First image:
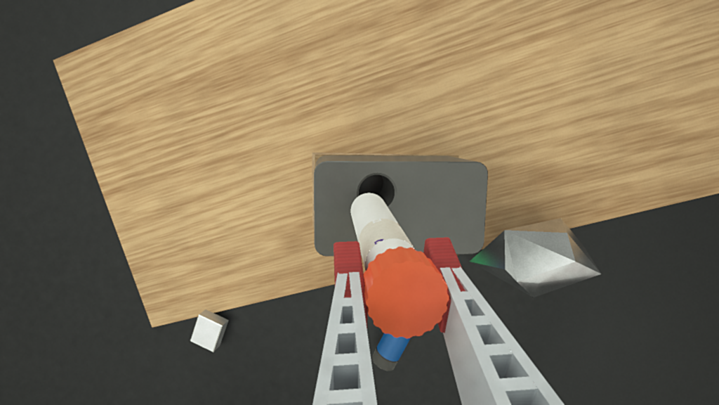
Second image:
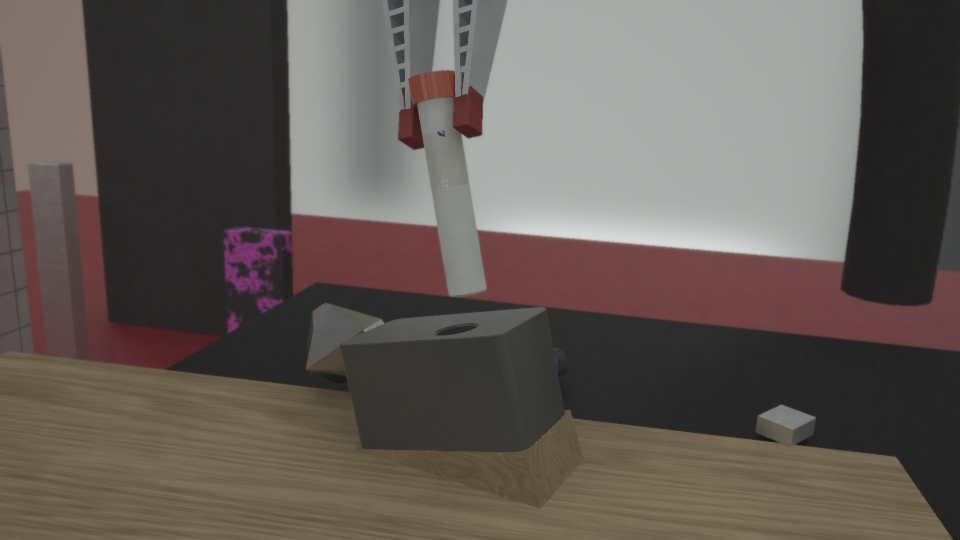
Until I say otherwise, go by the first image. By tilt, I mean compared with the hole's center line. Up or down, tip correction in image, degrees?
Down 3°

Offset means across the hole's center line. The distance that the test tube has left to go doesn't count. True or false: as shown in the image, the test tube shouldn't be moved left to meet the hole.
True

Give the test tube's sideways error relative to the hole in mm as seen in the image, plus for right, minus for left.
-6.1 mm

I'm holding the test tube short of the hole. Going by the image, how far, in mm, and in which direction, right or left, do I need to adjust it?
6.1 mm, right

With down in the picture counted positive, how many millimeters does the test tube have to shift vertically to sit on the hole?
-6.3 mm

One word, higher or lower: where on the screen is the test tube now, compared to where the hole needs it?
lower

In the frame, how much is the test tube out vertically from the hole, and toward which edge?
6.3 mm, toward the bottom edge
